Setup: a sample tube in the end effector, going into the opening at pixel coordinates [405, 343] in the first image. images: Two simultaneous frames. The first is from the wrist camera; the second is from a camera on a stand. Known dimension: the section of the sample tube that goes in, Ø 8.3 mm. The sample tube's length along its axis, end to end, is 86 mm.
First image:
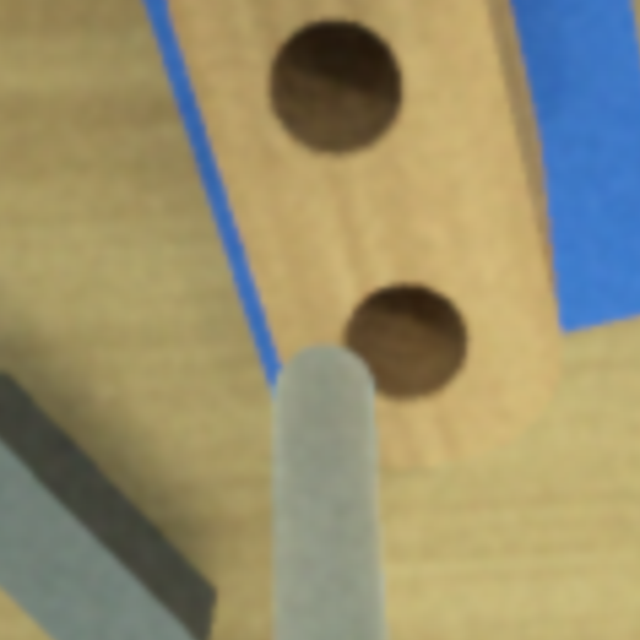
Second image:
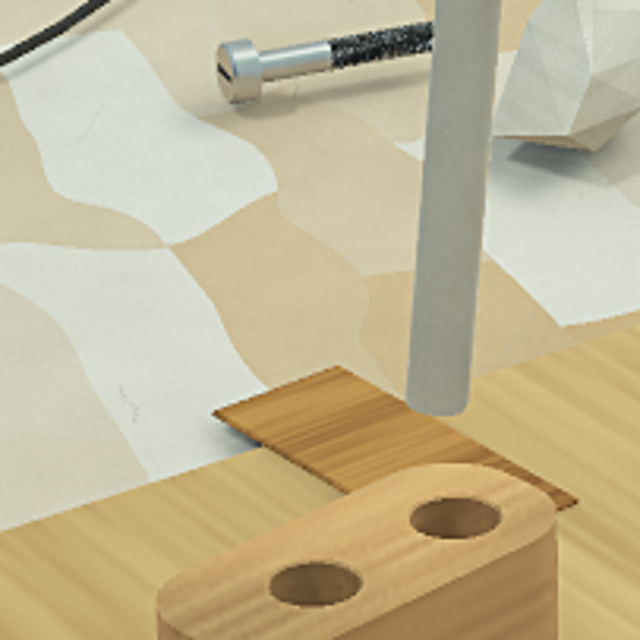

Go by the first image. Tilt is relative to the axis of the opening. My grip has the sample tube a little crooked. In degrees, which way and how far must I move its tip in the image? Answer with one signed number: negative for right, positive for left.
-4.4°
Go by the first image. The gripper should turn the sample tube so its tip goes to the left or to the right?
So the tip goes to the right.
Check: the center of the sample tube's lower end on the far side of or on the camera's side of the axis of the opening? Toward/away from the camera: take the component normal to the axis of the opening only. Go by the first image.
Camera's side
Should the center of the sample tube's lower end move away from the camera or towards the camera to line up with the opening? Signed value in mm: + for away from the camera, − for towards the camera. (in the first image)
5.2
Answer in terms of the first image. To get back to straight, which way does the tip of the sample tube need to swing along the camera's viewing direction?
Away from the camera
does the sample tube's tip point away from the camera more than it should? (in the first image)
no
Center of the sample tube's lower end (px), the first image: [324, 382]
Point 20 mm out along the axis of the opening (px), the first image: [401, 442]
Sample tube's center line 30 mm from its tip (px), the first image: [329, 615]
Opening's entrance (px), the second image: [454, 516]
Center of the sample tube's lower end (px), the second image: [436, 405]
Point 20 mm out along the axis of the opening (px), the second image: [451, 378]
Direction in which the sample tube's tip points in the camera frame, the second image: [-0.06, 0.95, 0.30]
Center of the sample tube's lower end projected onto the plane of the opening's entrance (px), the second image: [439, 548]
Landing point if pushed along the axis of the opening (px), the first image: [336, 284]
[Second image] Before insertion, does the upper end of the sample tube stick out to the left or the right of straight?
right
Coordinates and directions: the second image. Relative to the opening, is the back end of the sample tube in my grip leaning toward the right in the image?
Yes
